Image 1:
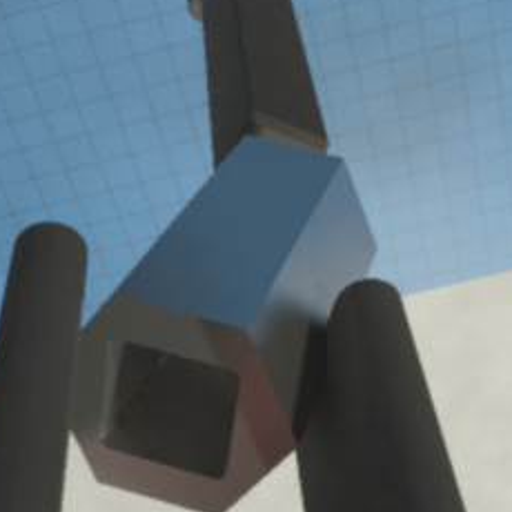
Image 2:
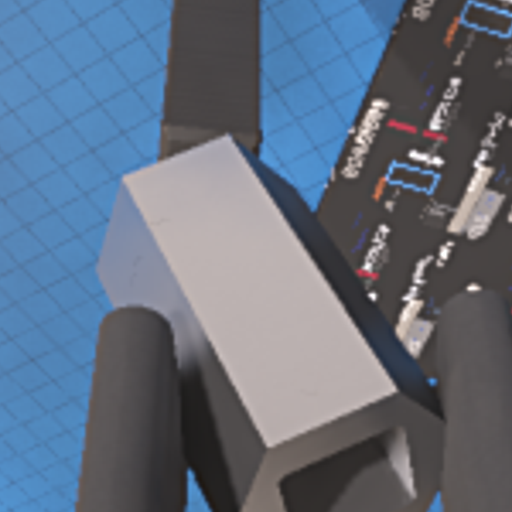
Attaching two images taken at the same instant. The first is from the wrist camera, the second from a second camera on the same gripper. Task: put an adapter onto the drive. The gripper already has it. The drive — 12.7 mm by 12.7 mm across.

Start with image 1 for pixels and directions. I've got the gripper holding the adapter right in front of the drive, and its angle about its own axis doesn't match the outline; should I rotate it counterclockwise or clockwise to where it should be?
Rotate it 19° clockwise.

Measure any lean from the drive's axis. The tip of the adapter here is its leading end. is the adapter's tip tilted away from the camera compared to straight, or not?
yes

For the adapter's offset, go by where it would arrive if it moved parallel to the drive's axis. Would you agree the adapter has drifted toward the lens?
No

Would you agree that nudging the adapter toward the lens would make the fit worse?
No

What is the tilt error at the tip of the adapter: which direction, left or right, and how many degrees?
Right, 18°

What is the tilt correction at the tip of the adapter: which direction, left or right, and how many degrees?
Left, 18°

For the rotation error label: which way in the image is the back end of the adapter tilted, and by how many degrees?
Left, 18°
